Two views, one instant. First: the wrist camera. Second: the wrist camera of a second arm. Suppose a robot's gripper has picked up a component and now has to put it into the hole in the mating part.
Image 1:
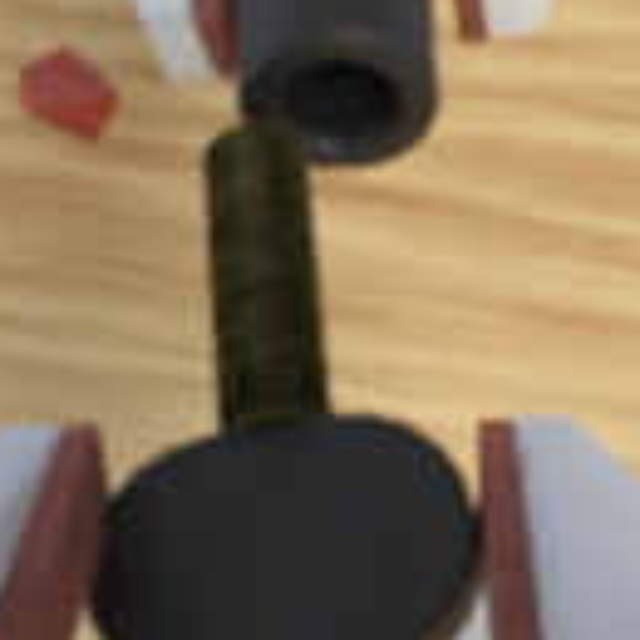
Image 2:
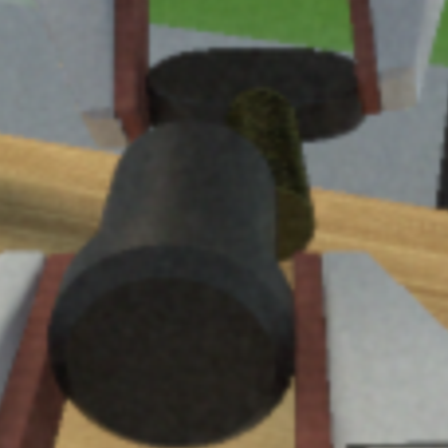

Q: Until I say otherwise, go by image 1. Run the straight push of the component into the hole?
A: No. Tilt the component's back end 4 degrees left, pivoting on its leading end. Shift the component 6 mm right and 5 mm closer to the camera. Then push it straight in.
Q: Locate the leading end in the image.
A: (255, 156)
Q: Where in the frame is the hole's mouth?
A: (338, 109)
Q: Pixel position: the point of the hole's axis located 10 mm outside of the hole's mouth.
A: (342, 223)
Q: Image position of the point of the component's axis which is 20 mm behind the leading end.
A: (273, 390)
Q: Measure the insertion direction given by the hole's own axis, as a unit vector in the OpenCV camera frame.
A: [-0.07, -0.90, 0.43]
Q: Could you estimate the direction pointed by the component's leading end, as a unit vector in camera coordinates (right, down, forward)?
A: [-0.13, -0.90, 0.43]
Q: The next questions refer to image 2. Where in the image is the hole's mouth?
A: (194, 195)
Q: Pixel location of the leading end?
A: (273, 227)
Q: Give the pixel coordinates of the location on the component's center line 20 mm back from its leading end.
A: (263, 137)
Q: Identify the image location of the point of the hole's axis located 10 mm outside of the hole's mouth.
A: (200, 147)
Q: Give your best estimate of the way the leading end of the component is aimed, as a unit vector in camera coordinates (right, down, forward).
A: [0.11, 0.55, -0.83]
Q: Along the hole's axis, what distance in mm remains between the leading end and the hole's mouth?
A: 0 mm
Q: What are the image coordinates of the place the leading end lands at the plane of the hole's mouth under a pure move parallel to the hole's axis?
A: (273, 229)
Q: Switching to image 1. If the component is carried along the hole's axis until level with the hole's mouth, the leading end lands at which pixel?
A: (255, 152)
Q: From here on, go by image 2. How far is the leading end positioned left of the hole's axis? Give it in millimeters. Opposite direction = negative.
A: -7
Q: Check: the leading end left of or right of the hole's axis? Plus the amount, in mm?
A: 7 mm right
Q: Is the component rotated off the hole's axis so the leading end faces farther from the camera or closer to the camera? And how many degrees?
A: 1 degree closer
